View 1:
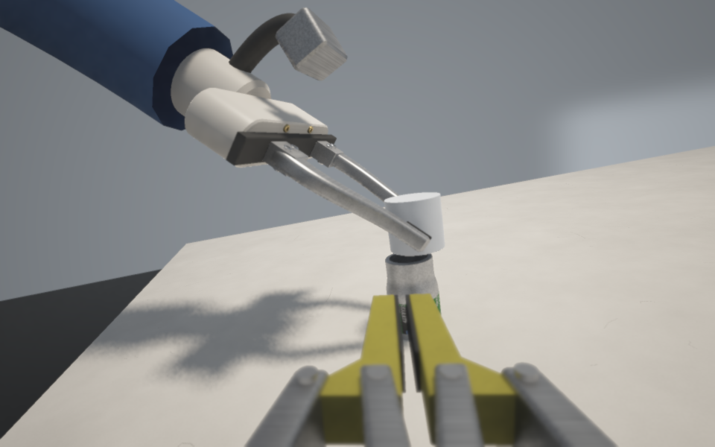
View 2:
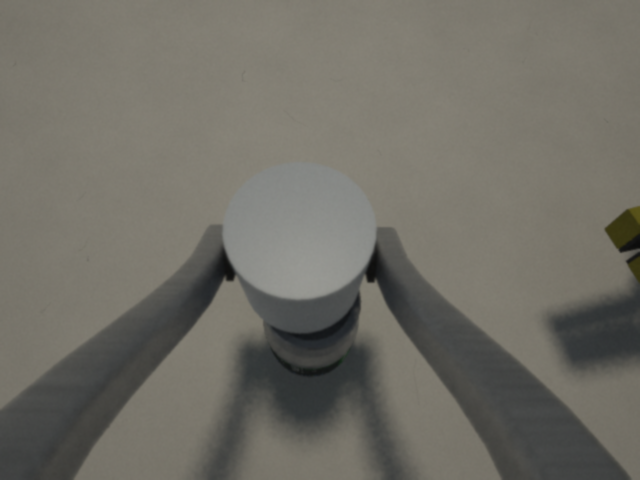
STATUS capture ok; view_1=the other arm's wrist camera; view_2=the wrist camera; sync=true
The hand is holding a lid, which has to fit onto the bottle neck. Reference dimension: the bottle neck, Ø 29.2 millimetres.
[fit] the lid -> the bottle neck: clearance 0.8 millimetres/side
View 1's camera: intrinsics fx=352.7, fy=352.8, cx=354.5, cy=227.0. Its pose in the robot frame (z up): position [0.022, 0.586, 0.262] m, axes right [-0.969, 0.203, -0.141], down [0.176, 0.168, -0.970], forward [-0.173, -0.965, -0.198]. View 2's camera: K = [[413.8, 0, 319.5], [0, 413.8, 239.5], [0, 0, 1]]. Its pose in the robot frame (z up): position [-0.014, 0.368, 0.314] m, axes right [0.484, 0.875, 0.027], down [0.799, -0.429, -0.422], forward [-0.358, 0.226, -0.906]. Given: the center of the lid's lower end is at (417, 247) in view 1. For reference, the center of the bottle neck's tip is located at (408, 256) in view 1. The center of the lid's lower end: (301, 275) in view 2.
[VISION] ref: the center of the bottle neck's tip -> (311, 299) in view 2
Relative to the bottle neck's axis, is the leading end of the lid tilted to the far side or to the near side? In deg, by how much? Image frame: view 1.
0°

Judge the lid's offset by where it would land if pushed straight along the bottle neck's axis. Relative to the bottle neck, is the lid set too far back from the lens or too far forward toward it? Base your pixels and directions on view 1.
Too far back from the lens, 1.8 mm.
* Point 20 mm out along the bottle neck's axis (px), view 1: (404, 225)
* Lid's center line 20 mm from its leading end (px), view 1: (413, 216)
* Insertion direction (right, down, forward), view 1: [0.14, 0.97, 0.20]
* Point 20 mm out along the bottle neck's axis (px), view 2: (312, 275)
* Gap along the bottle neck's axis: 4.7 mm
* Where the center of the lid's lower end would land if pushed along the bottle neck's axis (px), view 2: (302, 280)
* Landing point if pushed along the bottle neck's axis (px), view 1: (418, 254)
